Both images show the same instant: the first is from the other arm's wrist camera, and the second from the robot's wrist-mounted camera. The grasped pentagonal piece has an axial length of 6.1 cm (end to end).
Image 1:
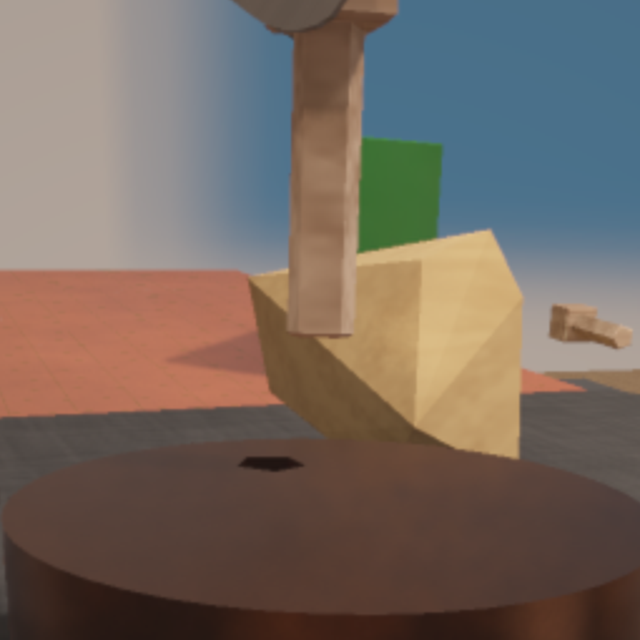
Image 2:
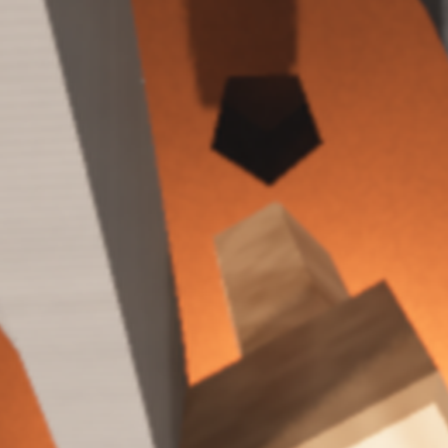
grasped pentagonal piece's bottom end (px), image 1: x=320, y=337
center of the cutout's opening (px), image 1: x=270, y=463
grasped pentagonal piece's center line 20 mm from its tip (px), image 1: x=324, y=195
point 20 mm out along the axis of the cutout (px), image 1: x=272, y=333
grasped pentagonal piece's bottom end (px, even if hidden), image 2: x=267, y=261
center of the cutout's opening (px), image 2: x=265, y=126
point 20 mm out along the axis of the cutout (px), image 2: x=266, y=174
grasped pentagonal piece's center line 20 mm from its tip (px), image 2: x=292, y=329
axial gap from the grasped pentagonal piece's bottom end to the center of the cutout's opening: 20 mm
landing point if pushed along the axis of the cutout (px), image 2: x=267, y=205
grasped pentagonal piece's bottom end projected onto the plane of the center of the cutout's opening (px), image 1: x=316, y=466
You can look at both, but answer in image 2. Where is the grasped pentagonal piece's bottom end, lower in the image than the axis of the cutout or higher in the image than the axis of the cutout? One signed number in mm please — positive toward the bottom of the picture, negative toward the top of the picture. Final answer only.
+7
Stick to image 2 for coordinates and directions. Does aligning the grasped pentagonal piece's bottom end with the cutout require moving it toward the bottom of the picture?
no
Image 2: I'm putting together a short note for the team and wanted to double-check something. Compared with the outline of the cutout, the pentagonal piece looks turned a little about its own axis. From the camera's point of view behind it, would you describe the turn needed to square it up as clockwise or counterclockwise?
Clockwise
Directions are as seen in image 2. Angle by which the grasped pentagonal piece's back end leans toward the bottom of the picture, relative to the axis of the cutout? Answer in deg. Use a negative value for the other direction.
-0.9
